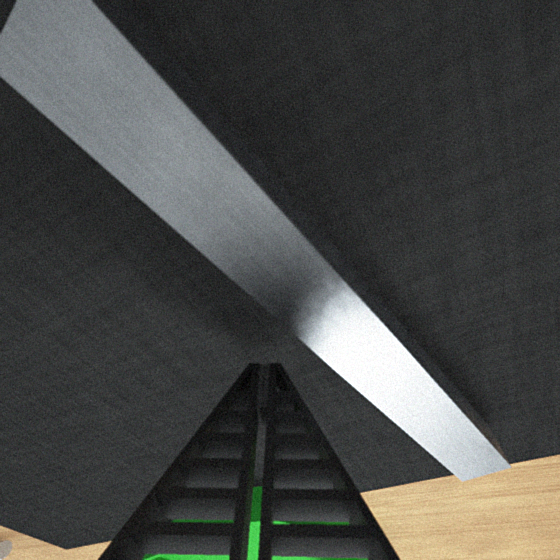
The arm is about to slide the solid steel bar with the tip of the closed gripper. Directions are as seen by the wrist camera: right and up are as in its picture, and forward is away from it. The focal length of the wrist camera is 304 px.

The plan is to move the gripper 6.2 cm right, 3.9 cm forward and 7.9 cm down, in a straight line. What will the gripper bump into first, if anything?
Nothing
